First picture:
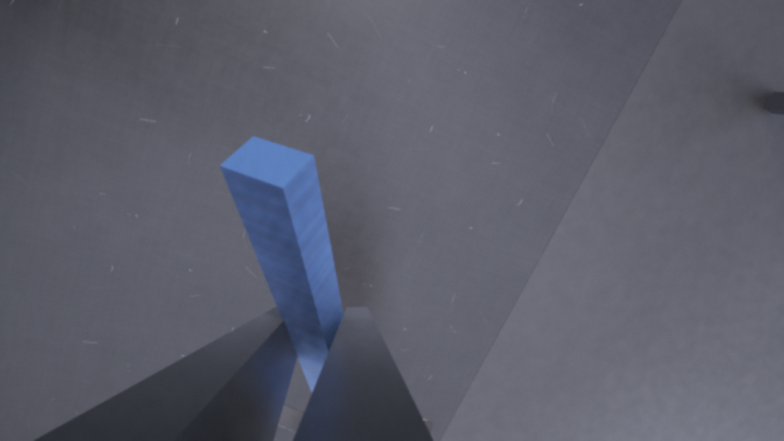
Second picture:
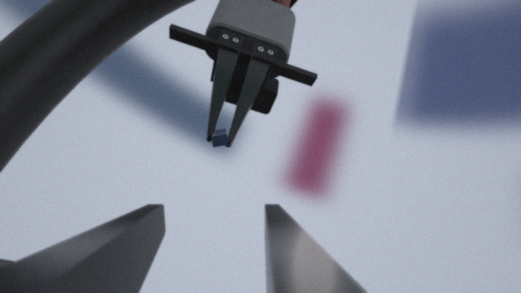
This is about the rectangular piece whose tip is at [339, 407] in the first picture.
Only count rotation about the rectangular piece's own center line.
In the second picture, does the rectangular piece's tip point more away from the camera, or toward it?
toward

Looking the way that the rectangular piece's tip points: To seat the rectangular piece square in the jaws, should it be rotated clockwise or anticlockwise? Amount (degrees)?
anticlockwise, 26°

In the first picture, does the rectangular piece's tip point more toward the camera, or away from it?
away
